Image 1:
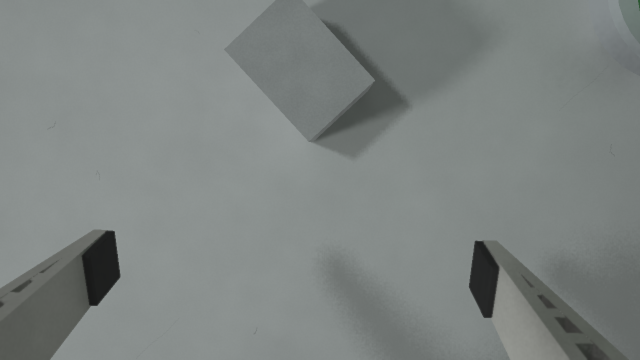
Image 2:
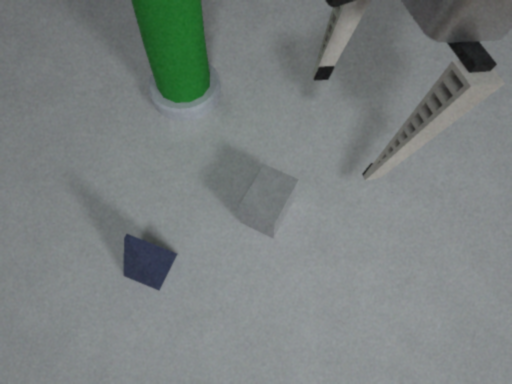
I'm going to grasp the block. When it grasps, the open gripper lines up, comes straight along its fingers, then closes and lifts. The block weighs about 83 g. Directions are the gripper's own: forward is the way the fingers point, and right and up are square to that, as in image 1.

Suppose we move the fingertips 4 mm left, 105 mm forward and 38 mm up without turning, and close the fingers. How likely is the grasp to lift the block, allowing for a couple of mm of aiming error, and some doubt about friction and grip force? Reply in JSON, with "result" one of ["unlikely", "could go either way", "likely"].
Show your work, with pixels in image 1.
Open fingertips: (194, 76) and (413, 80)
Their height above the table: 31 mm
Way in: clear.
The fingers overlap it by 14 mm from their tips.
Width at the pads: 63 mm
Once gripped, the pads press on it about 10° from head-on.
Weight: about 83 g
Center of mass: (302, 72)
The pads can hold that.
Answer: {"result": "likely"}

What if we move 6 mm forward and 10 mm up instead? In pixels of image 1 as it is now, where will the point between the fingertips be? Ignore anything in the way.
(295, 220)

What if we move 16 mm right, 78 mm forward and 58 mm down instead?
(340, 291)

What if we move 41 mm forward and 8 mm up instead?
(302, 184)
